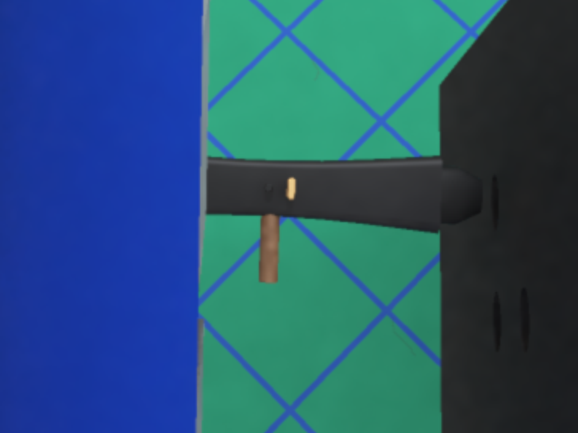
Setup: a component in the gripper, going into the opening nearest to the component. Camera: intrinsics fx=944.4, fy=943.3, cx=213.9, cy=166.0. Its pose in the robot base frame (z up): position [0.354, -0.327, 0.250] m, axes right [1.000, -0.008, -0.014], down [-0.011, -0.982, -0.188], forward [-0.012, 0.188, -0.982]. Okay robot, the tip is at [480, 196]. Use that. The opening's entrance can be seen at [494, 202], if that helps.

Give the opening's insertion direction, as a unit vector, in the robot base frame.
[1.00, -0.05, 0.00]

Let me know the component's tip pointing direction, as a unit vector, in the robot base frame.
[1.00, -0.05, 0.02]

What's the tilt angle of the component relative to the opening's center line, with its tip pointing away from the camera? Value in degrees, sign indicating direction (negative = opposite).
-1.0

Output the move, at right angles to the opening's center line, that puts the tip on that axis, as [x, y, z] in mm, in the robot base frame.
[0.0, 0.1, -4.8]

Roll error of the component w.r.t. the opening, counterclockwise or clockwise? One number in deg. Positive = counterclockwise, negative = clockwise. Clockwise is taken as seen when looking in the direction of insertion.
-9.2

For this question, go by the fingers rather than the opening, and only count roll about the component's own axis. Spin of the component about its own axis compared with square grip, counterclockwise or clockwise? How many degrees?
26.4° counterclockwise

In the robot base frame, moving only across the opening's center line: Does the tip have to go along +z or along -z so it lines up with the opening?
-z

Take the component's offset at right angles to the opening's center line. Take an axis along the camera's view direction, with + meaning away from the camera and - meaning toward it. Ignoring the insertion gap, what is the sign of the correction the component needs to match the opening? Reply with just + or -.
+

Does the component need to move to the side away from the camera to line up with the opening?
Yes
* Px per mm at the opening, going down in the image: 8.2

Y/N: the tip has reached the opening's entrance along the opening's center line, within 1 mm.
No
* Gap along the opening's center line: 3 mm
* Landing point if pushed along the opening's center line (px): [506, 197]
